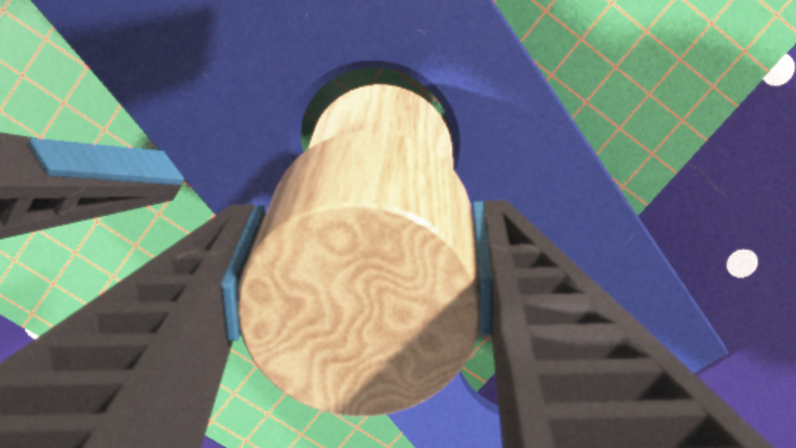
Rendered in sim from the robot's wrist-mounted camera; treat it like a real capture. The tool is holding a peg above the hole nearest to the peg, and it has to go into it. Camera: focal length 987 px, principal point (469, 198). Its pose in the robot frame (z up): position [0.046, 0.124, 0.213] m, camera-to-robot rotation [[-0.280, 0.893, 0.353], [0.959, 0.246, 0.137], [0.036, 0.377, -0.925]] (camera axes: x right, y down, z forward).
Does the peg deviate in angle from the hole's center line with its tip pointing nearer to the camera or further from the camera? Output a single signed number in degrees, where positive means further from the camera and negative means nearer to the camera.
0
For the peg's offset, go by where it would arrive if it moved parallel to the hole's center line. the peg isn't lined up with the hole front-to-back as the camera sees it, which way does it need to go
back, away from the camera
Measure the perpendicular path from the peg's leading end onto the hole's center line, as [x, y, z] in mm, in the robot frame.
[3.4, -1.3, 0.0]
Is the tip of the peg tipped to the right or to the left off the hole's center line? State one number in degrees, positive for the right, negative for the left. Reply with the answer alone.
0
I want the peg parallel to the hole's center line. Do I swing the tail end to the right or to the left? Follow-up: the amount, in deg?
0°
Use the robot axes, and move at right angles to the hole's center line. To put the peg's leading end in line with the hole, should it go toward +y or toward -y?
-y
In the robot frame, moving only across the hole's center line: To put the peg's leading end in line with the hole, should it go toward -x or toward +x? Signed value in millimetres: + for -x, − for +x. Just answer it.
-3
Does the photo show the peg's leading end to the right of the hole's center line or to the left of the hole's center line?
Right
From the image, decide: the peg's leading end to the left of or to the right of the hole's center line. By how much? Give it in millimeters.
Right, 2 mm
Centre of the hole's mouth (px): (374, 143)
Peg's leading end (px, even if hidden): (382, 149)
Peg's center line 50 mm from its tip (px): (366, 261)
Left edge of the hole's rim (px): (298, 132)
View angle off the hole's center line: 19°
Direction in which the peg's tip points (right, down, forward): [-0.04, -0.38, 0.93]
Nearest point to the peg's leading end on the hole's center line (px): (371, 163)
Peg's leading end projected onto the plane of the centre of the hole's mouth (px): (385, 130)
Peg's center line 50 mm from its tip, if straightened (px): (366, 261)
